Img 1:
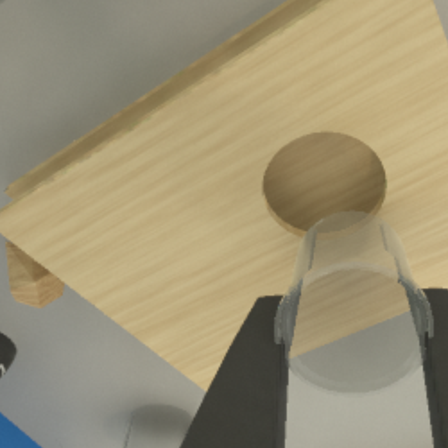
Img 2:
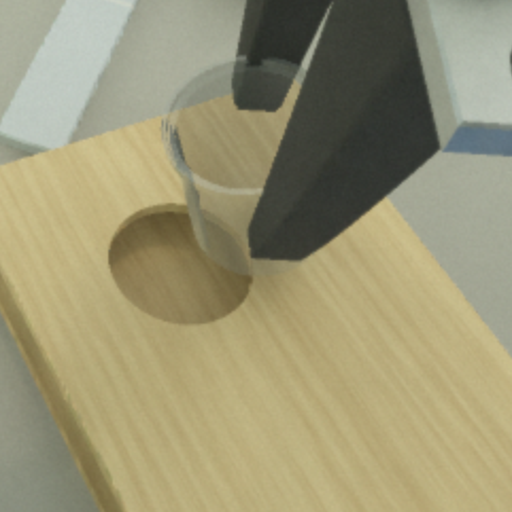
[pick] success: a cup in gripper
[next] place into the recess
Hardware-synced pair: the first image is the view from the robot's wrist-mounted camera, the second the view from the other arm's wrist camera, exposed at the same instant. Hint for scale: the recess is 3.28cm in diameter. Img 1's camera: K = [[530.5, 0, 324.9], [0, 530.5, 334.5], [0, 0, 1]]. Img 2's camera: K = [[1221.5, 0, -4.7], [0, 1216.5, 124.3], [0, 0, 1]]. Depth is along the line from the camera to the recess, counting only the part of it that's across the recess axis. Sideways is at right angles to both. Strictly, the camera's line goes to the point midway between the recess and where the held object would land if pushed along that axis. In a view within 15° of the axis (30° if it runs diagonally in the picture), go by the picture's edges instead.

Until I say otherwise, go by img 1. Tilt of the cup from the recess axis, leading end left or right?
Right
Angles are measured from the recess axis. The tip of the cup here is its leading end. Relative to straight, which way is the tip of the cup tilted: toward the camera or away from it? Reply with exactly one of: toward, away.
away
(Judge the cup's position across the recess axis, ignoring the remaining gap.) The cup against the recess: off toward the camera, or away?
away
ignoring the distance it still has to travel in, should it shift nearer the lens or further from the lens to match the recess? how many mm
nearer the lens, 16.5 mm
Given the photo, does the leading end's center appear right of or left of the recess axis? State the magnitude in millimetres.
Right, 4.6 mm
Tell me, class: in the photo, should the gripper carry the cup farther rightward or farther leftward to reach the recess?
It should carry it farther leftward.
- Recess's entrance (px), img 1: (324, 190)
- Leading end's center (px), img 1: (350, 263)
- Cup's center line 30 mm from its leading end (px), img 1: (353, 320)
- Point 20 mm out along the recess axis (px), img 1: (329, 238)
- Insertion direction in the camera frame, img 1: [-0.06, -0.75, 0.66]
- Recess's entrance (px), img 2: (180, 261)
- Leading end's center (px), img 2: (260, 217)
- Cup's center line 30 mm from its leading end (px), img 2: (249, 139)
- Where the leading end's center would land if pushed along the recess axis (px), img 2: (249, 245)
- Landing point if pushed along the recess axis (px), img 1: (347, 237)
